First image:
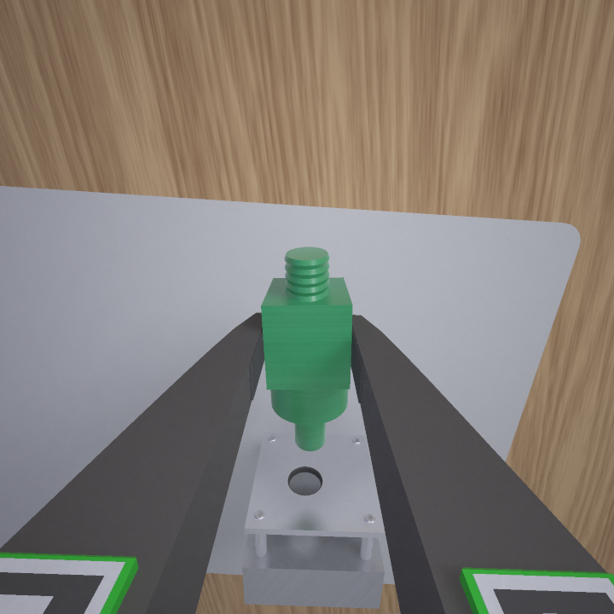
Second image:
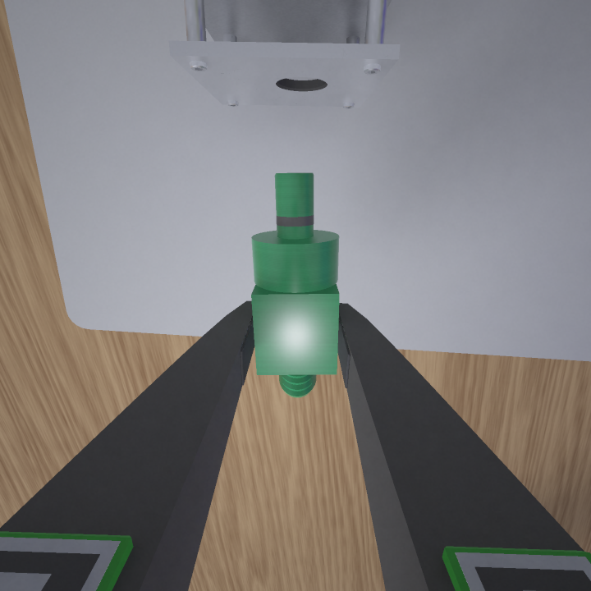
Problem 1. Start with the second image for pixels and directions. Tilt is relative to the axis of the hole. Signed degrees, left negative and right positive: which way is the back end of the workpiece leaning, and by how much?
+2°
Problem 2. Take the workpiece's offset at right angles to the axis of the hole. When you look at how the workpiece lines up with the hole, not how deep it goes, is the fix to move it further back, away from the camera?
Yes
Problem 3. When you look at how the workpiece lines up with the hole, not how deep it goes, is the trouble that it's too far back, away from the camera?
No
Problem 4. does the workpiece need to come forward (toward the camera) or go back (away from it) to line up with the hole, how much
back, 3 mm
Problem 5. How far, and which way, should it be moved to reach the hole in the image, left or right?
2 mm right
